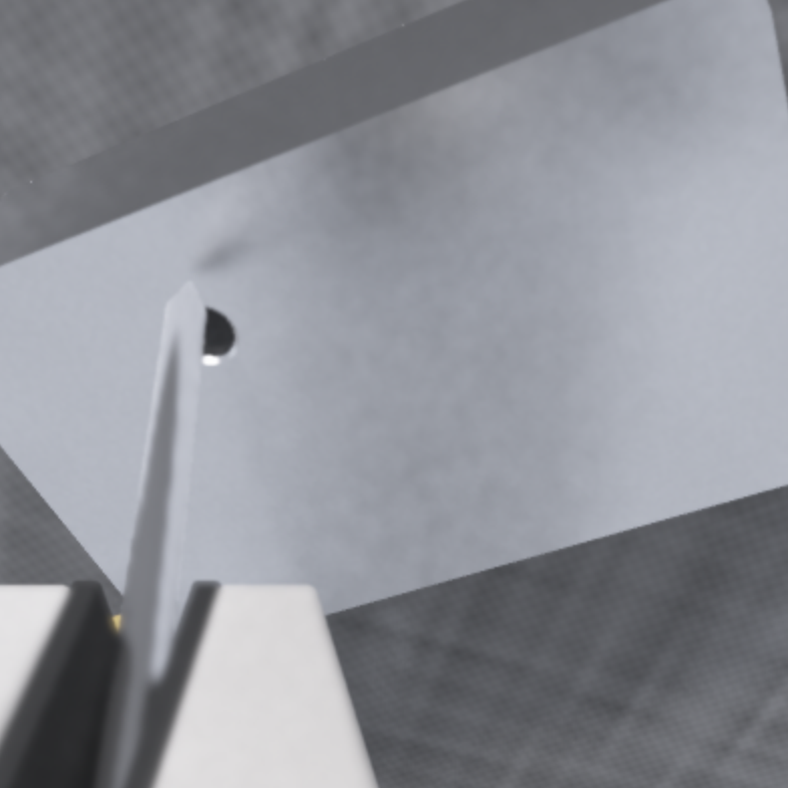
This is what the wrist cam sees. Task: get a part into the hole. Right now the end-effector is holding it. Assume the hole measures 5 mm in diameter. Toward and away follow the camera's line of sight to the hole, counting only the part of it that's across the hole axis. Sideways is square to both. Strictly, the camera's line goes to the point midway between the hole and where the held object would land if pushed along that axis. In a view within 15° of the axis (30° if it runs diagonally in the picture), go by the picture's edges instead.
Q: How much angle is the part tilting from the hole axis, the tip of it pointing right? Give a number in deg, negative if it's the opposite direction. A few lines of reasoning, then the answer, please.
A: Tip at (190, 283)
50 mm back along its center line: (138, 698)
If it were straight, that would be at (3, 668)
The difference has a component of 134.6 px right
At about 17.94 px/mm, that's 134.6 / 17.94 = 7.5 mm
Its back end leans asin(7.5 / 50) = 9° that way, so its tip points left
Answer: -9
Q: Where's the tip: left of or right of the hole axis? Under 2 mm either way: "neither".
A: Left
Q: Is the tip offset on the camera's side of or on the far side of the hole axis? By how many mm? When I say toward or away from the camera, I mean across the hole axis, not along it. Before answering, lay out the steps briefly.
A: Tip at (190, 283), hole at (207, 335)
Gap along the axis ≈ 1.5 mm
Pushed straight in, it lands at (193, 275)
Its miss has a component of 46.0 px towards the camera
Scale that way ≈ 9.47 px/mm
Offset = 46.0 / 9.47 = 4.9 mm
Answer: Camera's side, 4.9 mm
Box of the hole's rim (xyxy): [180, 310, 233, 359]
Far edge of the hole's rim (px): (198, 355)
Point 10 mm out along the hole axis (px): (183, 390)
